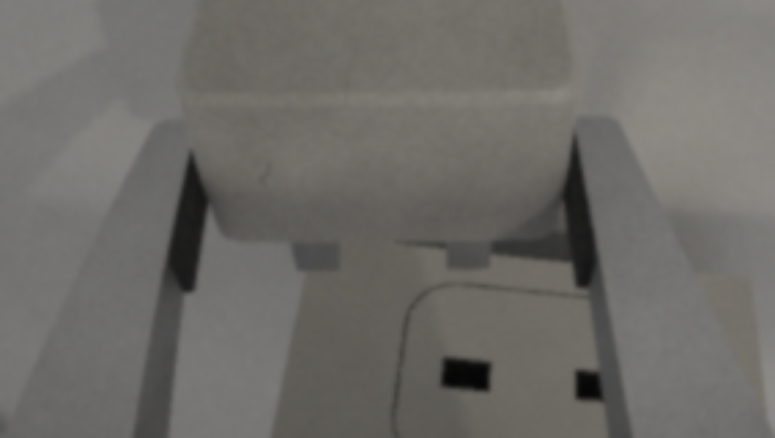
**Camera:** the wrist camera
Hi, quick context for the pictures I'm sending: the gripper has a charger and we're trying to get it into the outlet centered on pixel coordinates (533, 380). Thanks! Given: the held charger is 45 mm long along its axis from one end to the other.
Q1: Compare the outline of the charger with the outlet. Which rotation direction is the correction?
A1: Clockwise

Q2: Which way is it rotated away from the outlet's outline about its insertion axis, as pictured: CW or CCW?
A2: CCW

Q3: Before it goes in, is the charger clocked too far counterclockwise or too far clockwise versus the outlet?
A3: counterclockwise

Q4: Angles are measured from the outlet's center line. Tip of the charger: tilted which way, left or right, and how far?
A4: 3° to the right

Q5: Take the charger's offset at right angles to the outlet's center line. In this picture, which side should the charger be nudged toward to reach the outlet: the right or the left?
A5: It should be nudged toward the right.

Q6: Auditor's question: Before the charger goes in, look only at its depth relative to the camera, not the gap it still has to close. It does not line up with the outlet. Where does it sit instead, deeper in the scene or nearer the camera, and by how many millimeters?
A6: Deeper in the scene, 6 mm

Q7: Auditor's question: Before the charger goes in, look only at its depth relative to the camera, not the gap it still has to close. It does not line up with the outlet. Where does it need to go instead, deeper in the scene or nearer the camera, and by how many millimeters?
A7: Nearer the camera, 6 mm

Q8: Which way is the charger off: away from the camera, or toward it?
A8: away
